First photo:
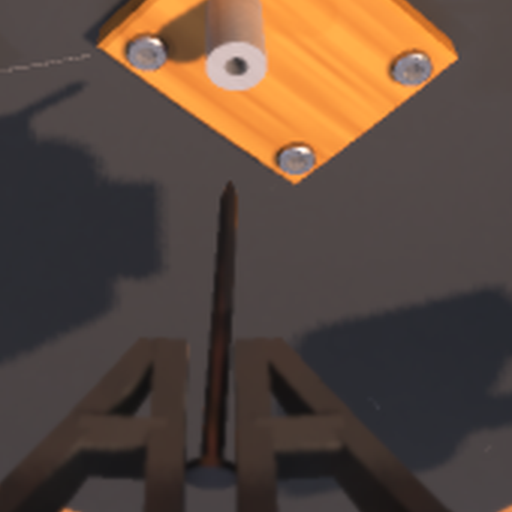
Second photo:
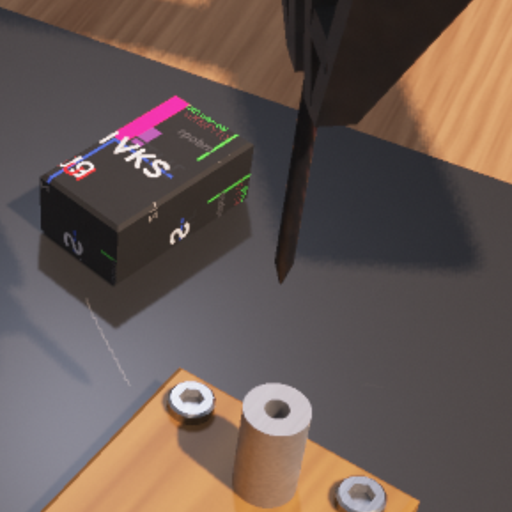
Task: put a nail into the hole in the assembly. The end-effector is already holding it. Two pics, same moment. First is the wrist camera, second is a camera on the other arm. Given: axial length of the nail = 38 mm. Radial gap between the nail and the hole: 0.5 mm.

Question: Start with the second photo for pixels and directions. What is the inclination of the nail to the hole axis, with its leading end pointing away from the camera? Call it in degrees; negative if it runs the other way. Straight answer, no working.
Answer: -4
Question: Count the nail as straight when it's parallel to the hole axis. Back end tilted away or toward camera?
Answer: away
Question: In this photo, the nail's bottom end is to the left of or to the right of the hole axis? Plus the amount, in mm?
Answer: left, 2 mm
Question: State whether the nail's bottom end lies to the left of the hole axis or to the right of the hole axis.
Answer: left
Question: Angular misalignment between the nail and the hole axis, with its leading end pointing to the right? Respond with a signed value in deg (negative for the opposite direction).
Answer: 0
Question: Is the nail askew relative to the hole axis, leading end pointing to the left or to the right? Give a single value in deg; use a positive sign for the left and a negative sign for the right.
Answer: 0
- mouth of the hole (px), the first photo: x=236, y=66
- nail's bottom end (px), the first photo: x=230, y=181
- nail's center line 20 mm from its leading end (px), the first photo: x=221, y=316
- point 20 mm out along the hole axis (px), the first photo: x=240, y=170
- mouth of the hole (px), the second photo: x=277, y=409
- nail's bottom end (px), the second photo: x=280, y=283
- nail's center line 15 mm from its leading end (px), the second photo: x=299, y=172
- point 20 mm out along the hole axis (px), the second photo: x=298, y=289
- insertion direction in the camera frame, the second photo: [0.02, 0.70, 0.72]
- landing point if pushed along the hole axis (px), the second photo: x=260, y=402
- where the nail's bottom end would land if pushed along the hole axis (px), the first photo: x=227, y=77
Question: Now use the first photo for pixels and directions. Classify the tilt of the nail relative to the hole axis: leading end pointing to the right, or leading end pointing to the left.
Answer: right
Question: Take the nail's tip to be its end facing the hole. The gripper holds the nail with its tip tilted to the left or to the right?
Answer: The tip is tilted to the right.
